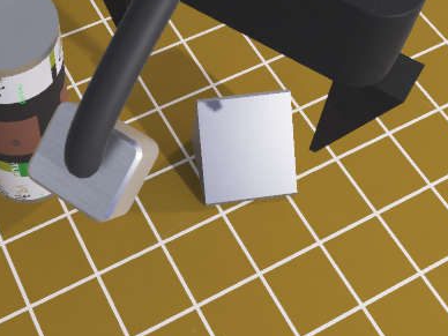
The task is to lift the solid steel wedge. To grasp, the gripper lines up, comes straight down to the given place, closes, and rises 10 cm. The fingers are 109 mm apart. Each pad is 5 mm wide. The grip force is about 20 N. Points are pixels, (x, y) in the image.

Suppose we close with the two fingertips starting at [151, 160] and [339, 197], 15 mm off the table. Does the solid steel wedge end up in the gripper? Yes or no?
No
